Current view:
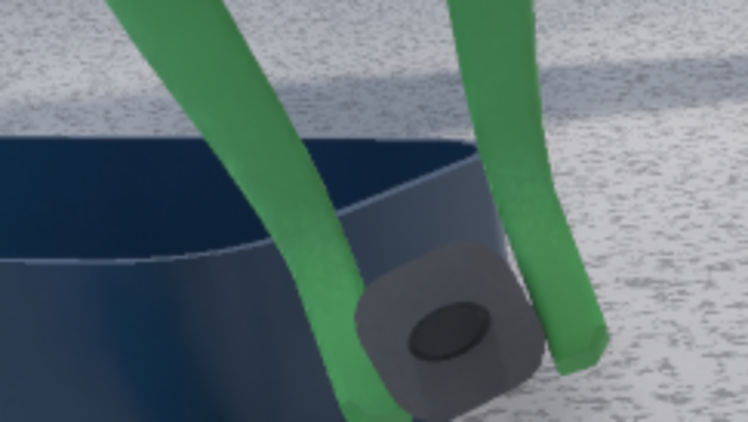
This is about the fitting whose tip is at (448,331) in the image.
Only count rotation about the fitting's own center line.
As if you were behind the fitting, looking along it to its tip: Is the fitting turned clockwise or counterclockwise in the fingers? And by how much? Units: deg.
Clockwise, 10 degrees
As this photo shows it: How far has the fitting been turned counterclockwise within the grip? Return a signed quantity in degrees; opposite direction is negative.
10
